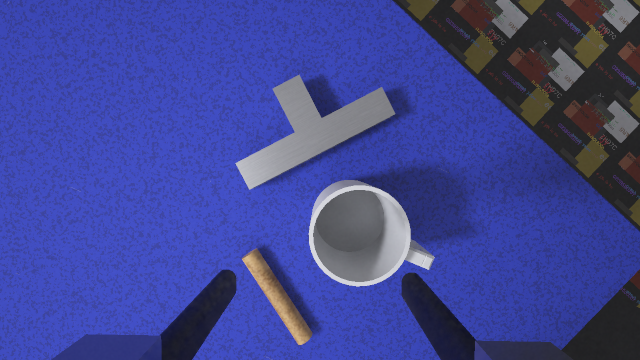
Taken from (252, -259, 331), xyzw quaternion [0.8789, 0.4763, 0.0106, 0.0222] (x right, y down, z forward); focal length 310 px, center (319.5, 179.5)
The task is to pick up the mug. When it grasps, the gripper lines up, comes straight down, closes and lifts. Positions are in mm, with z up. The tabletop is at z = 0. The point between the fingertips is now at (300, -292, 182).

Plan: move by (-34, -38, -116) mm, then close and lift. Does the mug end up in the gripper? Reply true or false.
false
